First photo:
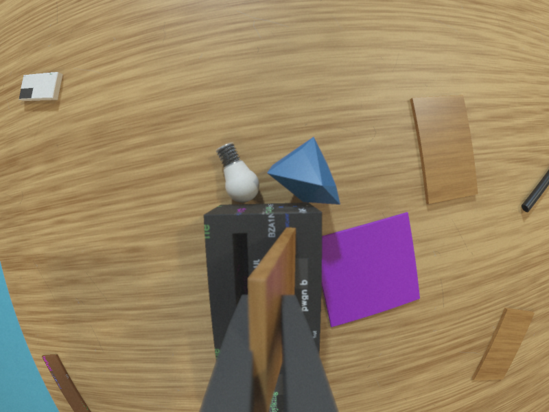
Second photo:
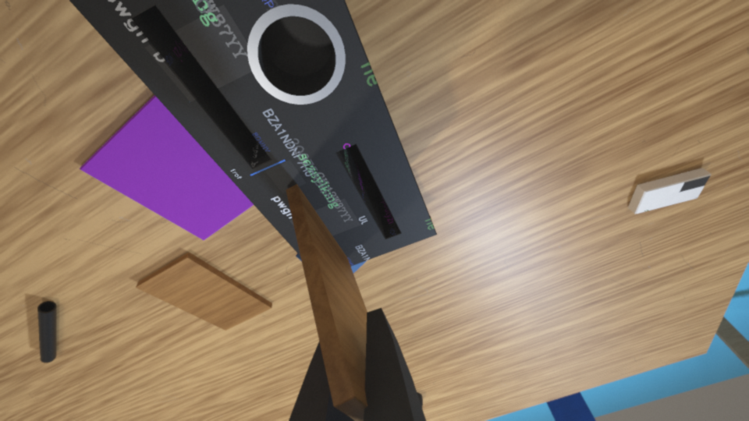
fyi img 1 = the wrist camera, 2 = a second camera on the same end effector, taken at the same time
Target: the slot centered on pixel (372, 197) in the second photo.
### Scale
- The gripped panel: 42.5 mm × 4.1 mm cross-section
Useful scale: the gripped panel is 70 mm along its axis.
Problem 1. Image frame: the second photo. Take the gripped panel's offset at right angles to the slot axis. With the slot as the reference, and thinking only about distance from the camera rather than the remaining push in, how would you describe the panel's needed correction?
Closer to the camera

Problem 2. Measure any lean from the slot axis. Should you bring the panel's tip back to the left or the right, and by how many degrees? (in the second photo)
The right, 10°

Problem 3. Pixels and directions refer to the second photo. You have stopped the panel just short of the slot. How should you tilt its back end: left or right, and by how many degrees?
Left, 10°

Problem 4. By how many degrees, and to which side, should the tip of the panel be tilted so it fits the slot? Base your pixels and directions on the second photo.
10° to the right

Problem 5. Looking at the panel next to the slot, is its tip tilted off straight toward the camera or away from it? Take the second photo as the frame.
Its tip is tilted off away from the camera.

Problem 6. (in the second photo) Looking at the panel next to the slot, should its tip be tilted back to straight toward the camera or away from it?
Its tip should be tilted back toward the camera.

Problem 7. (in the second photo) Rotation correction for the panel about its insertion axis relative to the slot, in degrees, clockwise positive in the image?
-2

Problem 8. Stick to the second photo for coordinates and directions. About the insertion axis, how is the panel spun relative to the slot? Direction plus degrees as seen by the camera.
CW 2°

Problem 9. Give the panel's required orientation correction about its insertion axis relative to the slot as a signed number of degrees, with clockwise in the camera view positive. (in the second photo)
-2°

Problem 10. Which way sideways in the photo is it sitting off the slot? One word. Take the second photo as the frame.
left

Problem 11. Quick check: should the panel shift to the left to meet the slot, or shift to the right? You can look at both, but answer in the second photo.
It should shift to the right.
